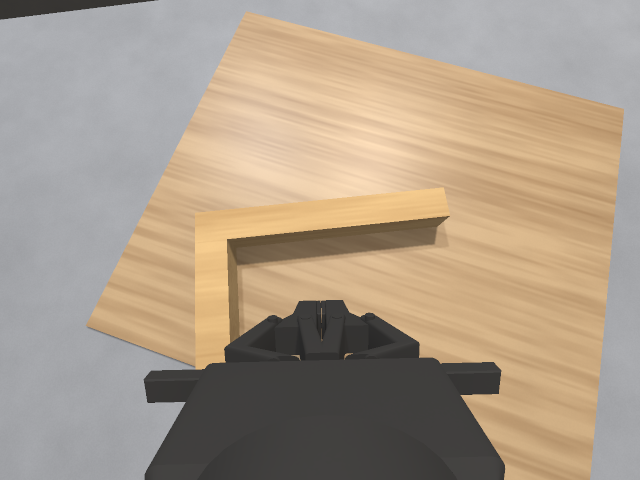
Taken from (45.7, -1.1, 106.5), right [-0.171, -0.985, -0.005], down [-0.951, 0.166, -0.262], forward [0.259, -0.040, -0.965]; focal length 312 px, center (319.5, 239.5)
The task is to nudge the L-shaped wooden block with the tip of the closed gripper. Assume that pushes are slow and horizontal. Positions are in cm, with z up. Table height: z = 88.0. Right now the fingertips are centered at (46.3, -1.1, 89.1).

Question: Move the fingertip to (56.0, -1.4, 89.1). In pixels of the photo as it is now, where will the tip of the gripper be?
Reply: (298, 154)

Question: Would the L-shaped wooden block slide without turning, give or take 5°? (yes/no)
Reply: no

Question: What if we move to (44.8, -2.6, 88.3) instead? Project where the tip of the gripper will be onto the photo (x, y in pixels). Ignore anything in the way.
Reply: (351, 334)

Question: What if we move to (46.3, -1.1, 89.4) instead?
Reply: (321, 312)

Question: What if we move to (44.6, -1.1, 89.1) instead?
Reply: (325, 344)

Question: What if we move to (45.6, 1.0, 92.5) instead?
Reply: (274, 335)
